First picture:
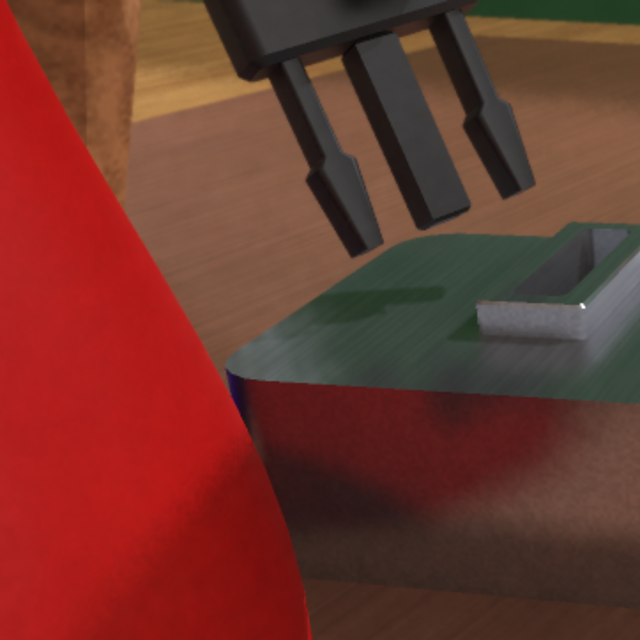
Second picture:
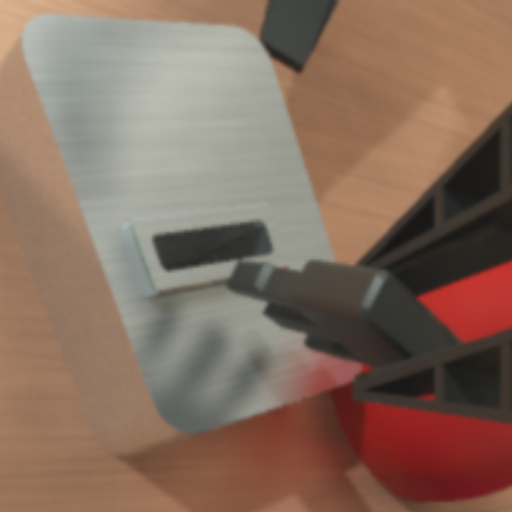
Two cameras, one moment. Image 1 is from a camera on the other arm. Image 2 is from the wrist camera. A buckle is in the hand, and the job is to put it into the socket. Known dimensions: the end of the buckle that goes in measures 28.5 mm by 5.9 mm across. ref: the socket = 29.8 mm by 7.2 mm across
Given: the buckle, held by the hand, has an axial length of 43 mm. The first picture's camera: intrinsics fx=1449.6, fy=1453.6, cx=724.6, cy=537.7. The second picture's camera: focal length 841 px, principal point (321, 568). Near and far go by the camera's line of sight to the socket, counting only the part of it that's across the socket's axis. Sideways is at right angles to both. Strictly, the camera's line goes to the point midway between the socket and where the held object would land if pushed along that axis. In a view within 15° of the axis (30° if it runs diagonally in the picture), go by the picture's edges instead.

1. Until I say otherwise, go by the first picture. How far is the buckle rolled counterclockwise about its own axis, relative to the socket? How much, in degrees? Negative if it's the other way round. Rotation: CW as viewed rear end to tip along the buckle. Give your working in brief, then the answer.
Across its tip, its midline runs from (357, 254) to (528, 189)
Matched to the socket, that would run from (400, 233) to (486, 209)
So it's rolled about 39° clockwise
So: -39
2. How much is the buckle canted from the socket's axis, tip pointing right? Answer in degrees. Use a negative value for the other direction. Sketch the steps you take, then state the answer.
Tip at (445, 220)
20 mm back along its center line: (378, 69)
If it were straight, that would be at (426, 58)
The difference has a component of 52.1 px left
At about 8.22 px/mm, that's 52.1 / 8.22 = 6.3 mm
Its rear end leans asin(6.3 / 20) = 18° that way, so its tip points right
So: 18
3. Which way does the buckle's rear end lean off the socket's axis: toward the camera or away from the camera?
away
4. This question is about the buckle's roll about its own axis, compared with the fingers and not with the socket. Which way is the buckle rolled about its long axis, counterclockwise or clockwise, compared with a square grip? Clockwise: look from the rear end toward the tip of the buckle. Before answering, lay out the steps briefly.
Across its tip, its midline runs from (357, 254) to (528, 189)
Square in the fingers, that would run from (372, 246) to (512, 197)
So it's rolled about 18° clockwise
So: clockwise
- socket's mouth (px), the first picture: (575, 259)
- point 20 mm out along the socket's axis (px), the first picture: (563, 102)
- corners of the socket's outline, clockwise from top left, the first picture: (509, 293), (583, 228), (633, 229), (565, 296)
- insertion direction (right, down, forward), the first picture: [0.03, 0.89, 0.46]
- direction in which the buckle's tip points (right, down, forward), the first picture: [0.38, 0.90, 0.21]
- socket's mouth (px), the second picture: (216, 244)
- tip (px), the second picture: (277, 307)
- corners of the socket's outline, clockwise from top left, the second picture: (149, 234), (264, 219), (275, 253), (163, 273)
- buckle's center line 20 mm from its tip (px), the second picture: (340, 321)
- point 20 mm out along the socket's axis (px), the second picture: (278, 204)
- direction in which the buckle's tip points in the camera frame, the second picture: [-0.63, -0.35, 0.70]
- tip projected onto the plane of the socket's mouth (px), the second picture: (259, 316)
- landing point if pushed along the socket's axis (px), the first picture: (451, 265)
